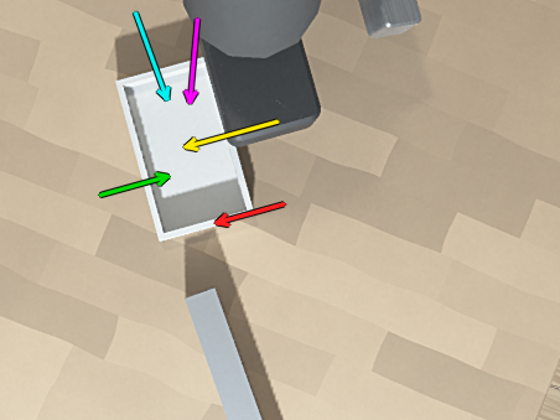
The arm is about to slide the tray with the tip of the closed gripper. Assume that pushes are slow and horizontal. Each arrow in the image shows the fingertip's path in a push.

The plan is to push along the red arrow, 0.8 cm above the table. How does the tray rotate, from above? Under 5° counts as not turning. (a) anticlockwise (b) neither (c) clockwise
c
